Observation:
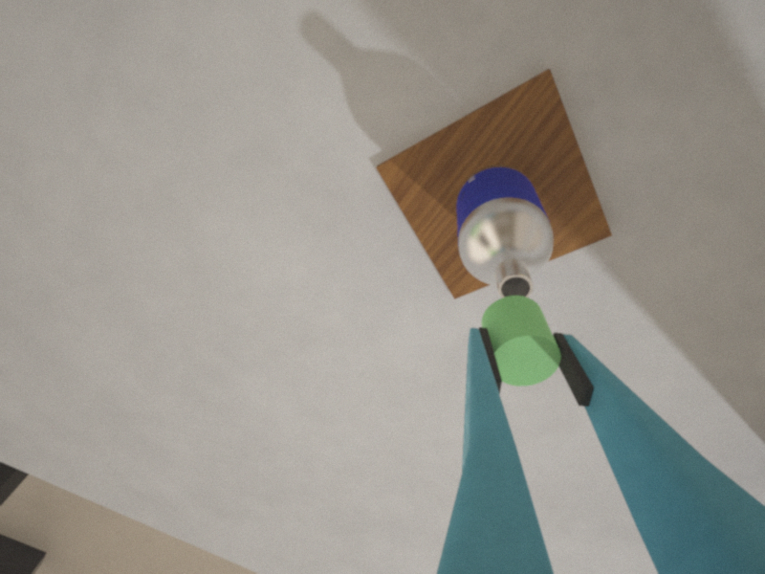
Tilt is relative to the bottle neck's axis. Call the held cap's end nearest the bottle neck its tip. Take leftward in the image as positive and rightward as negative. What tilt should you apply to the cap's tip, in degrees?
-4°
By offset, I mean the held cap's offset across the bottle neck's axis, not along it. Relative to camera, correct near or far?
Far
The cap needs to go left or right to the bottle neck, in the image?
Right
